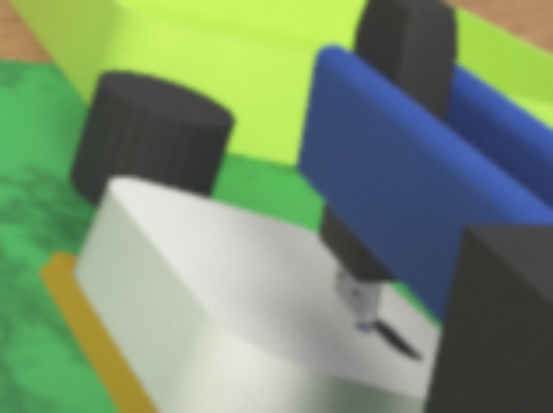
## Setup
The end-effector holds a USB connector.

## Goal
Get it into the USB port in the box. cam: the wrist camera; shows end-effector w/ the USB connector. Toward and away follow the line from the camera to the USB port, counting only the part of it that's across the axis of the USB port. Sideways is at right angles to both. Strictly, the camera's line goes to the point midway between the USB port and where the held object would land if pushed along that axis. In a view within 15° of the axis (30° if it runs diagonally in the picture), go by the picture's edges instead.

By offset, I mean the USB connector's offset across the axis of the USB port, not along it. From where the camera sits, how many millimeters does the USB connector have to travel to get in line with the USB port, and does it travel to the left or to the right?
5.4 mm, to the right
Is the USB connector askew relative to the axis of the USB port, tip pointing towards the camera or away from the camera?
Away
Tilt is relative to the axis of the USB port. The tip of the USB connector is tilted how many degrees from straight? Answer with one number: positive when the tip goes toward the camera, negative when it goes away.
-14.7°
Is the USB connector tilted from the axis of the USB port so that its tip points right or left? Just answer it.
Right
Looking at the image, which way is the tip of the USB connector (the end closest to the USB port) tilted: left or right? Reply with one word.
right
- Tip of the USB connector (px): (353, 304)
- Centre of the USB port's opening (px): (391, 336)
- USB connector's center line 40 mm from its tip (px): (405, 36)
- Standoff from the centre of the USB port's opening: 1.9 mm
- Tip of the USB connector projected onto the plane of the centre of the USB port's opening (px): (347, 316)
